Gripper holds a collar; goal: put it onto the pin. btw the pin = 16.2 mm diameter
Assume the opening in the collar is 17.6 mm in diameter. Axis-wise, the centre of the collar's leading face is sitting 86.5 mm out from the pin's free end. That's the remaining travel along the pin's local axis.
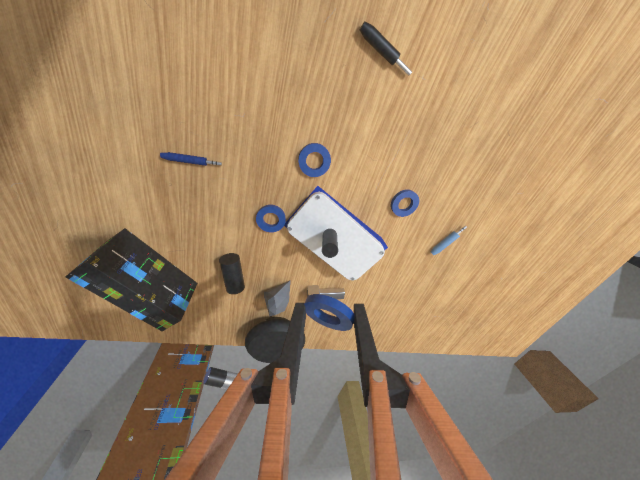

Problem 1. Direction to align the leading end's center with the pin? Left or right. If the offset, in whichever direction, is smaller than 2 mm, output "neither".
neither

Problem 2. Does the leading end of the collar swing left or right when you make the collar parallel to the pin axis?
Left

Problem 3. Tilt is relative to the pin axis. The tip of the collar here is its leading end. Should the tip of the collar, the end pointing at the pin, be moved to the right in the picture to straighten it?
No

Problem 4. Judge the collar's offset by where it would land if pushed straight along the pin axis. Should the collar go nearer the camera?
No

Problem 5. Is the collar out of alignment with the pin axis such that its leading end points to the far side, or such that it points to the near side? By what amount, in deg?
24 degrees to the near side

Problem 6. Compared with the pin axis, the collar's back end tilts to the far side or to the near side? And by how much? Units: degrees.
24 degrees to the far side
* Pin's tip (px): (329, 250)
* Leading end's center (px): (330, 308)
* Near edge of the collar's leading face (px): (326, 295)
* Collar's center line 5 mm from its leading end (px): (327, 316)
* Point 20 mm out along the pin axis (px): (330, 260)
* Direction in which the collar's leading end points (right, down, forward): [0.38, -0.70, 0.61]
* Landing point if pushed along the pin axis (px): (330, 248)
